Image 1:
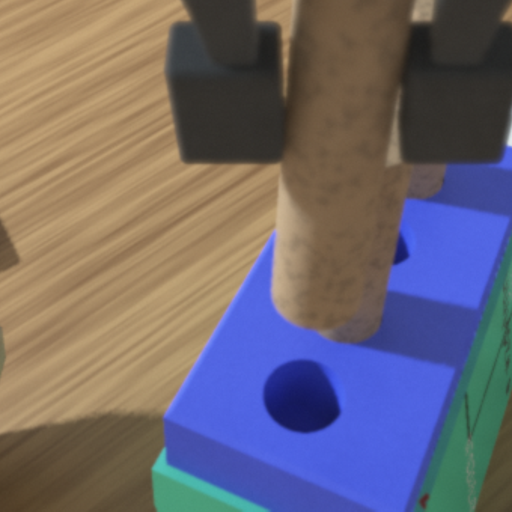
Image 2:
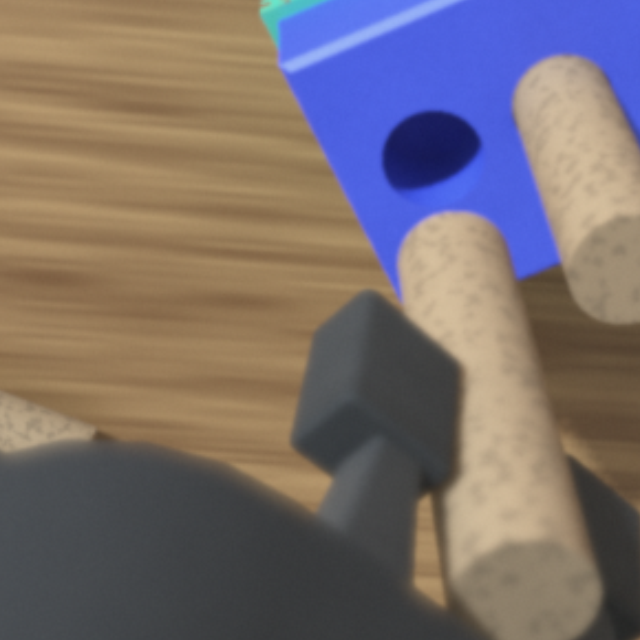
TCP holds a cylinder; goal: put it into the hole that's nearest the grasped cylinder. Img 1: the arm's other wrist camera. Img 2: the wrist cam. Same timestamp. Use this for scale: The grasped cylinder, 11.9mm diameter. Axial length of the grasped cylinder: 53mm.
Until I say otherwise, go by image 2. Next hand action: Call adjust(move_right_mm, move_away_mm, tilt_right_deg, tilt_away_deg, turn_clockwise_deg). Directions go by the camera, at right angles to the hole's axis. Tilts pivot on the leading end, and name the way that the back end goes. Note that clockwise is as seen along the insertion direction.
adjust(0.0, 0.0, 0, 0, 0)
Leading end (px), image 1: (316, 292)
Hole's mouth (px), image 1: (303, 395)
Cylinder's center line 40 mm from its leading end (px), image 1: (346, 60)
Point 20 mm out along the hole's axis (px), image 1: (313, 316)
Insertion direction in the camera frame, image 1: [-0.08, 0.73, 0.68]
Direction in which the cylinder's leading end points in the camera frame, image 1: [-0.08, 0.73, 0.68]
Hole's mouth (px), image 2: (433, 159)
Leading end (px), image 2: (454, 262)
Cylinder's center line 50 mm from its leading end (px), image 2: (518, 574)
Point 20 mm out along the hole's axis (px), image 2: (449, 238)
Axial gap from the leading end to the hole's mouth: 25 mm
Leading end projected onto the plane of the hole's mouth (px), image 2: (433, 158)
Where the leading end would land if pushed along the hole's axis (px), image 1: (303, 395)
